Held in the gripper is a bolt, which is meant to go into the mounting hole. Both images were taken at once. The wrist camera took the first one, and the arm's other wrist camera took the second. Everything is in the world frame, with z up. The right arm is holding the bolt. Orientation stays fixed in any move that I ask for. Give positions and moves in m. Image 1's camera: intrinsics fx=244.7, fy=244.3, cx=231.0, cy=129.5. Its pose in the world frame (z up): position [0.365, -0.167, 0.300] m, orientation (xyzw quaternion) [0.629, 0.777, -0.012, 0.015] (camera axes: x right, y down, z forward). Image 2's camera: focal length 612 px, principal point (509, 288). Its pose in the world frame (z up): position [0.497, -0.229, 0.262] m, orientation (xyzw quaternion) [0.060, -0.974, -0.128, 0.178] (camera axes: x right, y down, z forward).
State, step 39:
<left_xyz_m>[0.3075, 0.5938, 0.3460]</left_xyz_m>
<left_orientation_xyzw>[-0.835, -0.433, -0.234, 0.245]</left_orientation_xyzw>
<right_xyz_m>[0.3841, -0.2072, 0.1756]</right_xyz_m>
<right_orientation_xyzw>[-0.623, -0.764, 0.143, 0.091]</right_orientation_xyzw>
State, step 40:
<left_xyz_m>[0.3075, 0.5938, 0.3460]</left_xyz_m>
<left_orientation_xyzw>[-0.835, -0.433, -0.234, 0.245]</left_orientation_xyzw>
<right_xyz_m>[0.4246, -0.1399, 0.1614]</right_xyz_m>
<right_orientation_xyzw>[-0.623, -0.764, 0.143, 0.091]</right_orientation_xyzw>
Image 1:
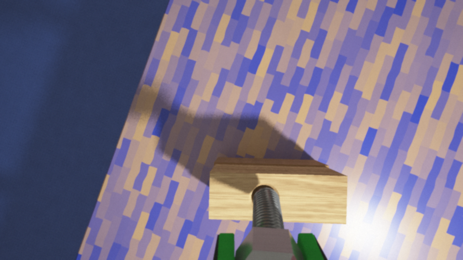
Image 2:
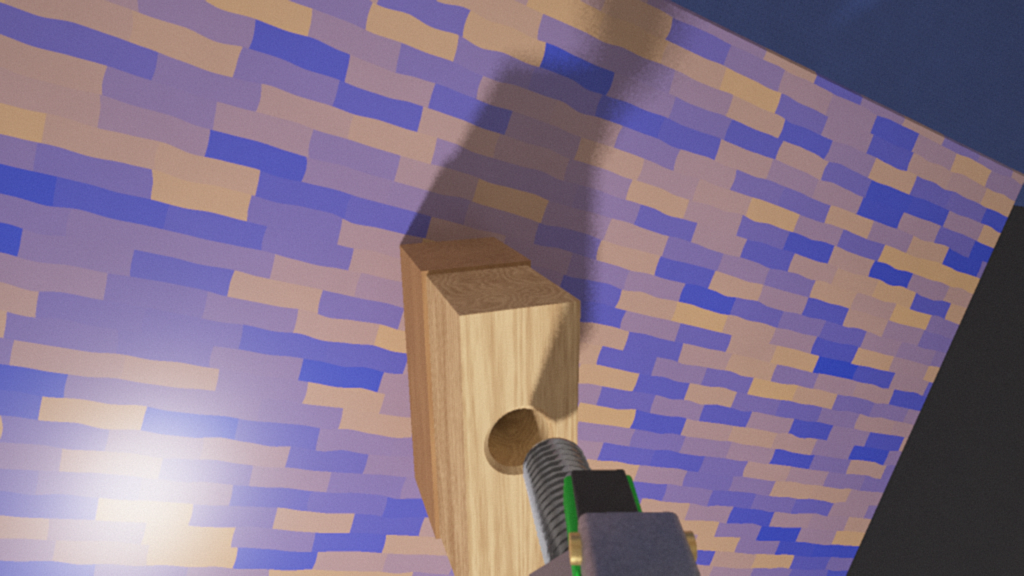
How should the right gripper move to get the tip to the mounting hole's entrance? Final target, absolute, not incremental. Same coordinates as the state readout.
[0.4288, -0.1389, 0.1442]
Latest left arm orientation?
[-0.835, -0.433, -0.234, 0.245]
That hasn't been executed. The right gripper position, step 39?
[0.3841, -0.2072, 0.1756]
